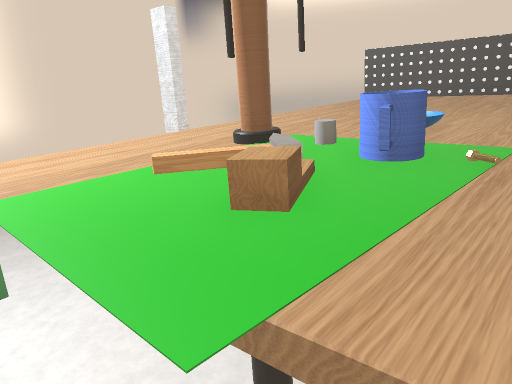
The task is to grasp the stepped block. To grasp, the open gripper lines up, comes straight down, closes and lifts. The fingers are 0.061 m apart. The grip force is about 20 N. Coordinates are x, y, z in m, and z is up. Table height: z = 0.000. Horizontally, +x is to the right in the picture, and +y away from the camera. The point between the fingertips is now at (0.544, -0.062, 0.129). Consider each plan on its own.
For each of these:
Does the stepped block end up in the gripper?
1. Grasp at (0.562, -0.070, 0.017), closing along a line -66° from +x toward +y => No.
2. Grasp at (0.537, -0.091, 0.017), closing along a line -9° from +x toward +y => Yes.
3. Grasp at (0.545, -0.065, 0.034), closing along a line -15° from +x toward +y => Yes.
